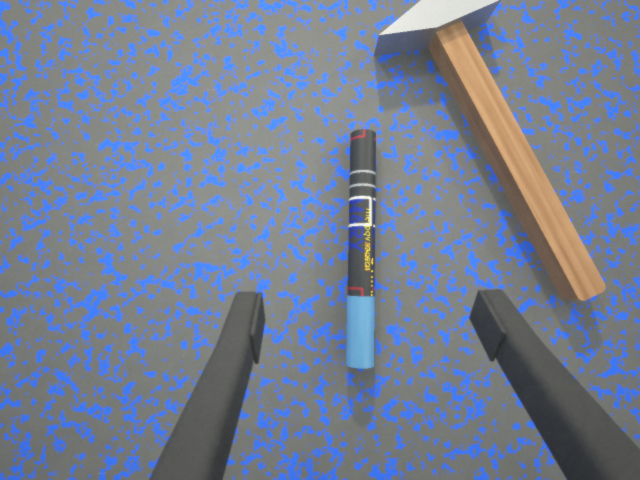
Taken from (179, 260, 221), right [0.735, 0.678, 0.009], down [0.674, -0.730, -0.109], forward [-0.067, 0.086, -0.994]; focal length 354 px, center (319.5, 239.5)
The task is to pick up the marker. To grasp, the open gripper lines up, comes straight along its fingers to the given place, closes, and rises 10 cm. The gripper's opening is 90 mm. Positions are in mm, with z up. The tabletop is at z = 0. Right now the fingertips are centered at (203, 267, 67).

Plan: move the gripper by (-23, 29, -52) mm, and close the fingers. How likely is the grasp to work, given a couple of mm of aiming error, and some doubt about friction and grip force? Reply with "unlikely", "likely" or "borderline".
likely

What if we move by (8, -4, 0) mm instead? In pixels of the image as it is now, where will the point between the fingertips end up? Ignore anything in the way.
(377, 324)

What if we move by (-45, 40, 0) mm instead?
(352, 169)

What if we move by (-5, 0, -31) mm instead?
(353, 294)

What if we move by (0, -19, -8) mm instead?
(337, 335)

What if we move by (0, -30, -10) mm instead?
(321, 352)

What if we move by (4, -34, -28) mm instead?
(321, 357)

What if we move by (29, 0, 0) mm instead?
(419, 351)

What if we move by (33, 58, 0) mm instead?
(512, 257)
